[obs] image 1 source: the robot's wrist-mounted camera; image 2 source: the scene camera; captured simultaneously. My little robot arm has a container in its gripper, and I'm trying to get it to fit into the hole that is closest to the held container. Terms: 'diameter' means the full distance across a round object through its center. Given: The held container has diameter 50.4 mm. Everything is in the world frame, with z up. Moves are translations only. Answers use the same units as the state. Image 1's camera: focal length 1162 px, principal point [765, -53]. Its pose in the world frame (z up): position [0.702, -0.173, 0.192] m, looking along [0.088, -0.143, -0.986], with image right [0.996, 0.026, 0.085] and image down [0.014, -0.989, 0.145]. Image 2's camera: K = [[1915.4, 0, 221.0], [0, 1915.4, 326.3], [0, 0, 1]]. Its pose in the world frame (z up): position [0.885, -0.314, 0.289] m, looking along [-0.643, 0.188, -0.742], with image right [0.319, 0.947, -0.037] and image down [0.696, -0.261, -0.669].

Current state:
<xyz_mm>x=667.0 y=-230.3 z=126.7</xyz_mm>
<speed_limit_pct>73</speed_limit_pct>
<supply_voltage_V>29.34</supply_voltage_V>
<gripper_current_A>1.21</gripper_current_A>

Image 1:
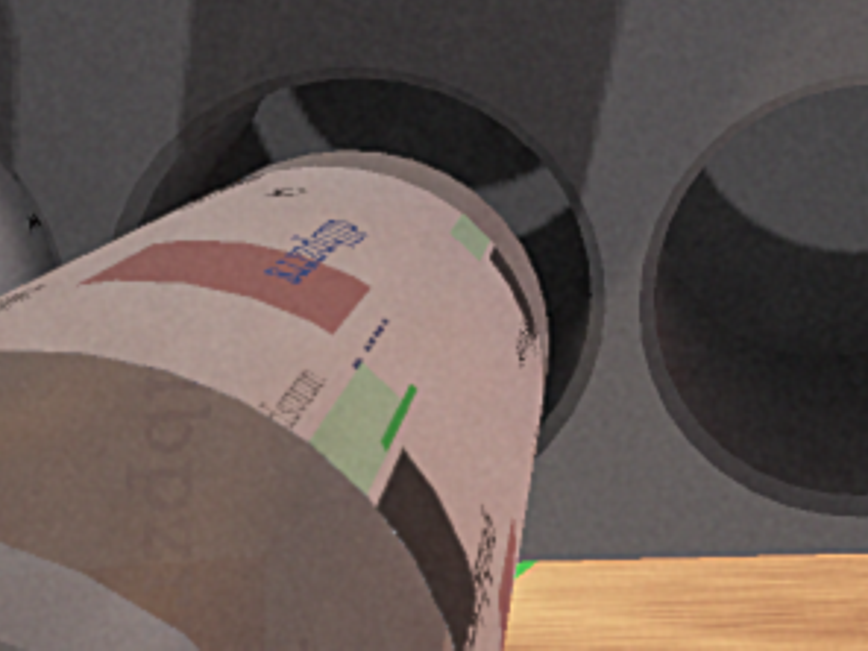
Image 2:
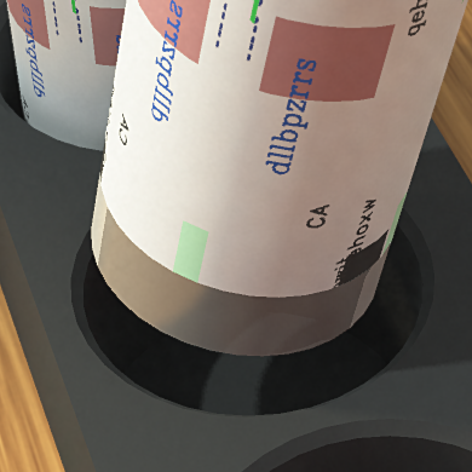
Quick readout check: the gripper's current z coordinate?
126.7 mm
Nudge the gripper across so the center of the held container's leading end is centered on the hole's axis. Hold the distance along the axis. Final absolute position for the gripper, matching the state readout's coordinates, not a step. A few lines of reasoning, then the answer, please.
Now at x=667.0 y=-230.3 z=126.7
Move by x=0.1 y=3.0 z=0.0
x: 667.0 + 0.1 = 667.1
y: -230.3 + 3.0 = -227.3
z: 126.7 + 0.0 = 126.7
Final answer: x=667.1 y=-227.3 z=126.7
